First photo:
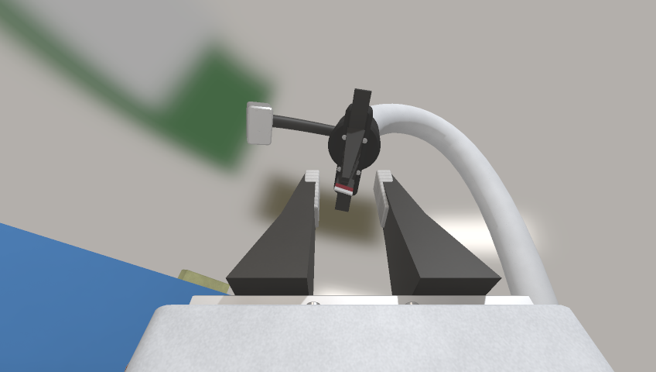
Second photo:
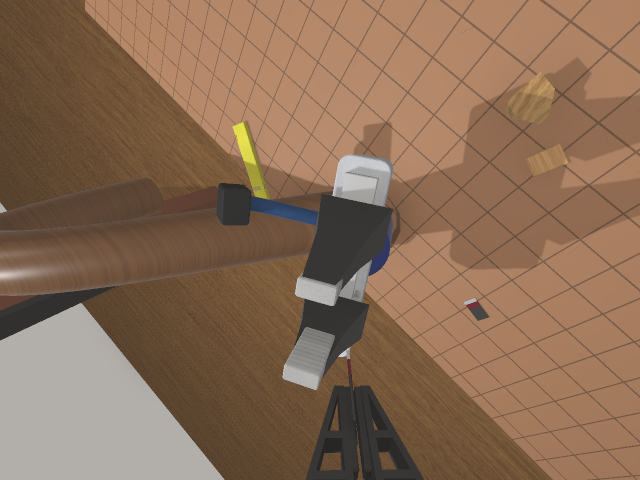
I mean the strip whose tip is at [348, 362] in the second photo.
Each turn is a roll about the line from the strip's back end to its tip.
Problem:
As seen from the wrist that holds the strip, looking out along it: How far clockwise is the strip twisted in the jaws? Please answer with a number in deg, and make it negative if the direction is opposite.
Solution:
-8
